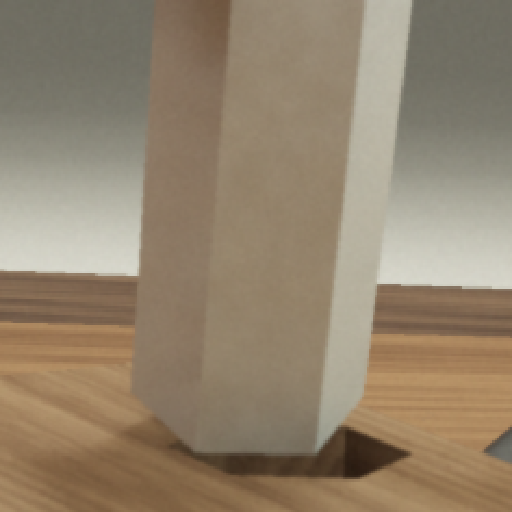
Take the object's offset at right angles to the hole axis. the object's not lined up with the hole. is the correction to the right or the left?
to the right
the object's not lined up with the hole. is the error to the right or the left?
to the left
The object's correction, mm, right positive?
3.8 mm
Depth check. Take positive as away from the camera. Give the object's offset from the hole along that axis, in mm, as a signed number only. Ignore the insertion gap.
+5.5
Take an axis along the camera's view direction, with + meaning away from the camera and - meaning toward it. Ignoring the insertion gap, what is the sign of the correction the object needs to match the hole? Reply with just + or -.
-
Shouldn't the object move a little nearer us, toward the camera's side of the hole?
Yes
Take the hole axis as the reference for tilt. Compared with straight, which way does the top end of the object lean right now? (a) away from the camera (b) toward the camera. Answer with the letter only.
b
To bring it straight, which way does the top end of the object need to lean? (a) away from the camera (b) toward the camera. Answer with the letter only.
a
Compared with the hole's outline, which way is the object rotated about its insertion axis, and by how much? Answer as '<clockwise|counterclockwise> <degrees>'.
counterclockwise 4
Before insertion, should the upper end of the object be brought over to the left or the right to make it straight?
left
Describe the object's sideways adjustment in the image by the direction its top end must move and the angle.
Left, 3°
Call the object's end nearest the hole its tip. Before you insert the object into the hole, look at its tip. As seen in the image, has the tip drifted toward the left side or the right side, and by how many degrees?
The left side, 3 degrees
